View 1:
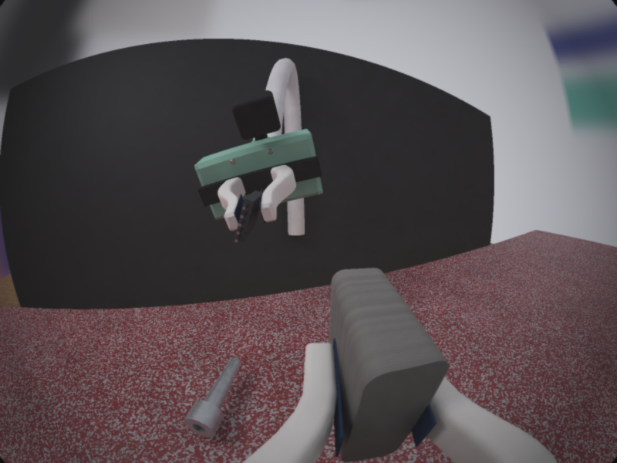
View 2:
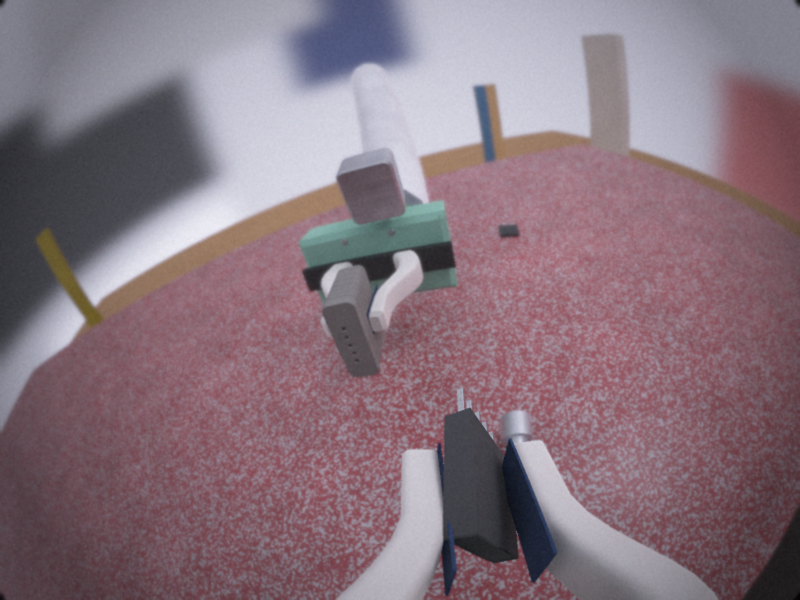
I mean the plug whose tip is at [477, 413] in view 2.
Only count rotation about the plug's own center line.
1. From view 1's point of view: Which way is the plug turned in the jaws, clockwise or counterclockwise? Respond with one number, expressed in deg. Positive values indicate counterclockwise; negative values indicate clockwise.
-31
